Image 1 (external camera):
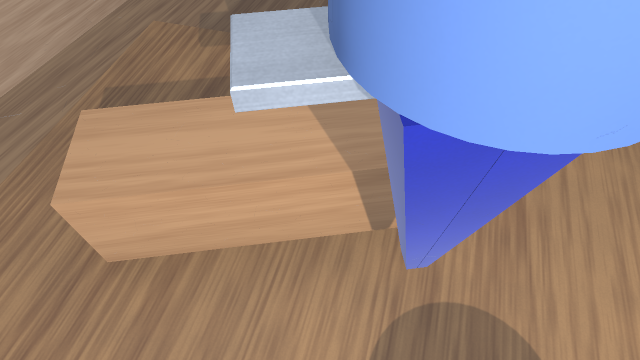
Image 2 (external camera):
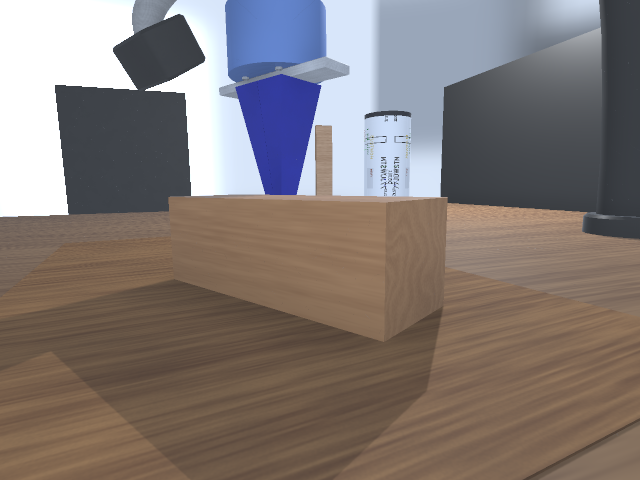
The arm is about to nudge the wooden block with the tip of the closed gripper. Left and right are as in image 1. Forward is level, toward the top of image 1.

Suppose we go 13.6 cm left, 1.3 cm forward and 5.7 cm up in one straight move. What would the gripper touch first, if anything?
Nothing
